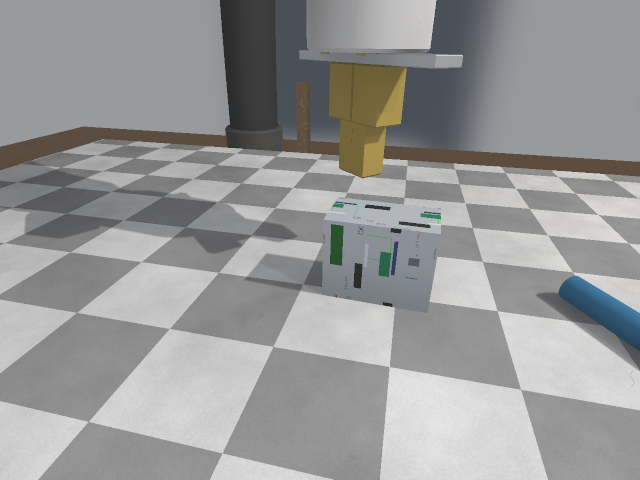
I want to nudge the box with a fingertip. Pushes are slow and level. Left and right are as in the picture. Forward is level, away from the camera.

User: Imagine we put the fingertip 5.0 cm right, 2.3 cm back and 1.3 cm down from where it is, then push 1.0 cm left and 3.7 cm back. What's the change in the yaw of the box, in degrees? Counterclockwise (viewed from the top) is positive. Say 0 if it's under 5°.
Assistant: -29
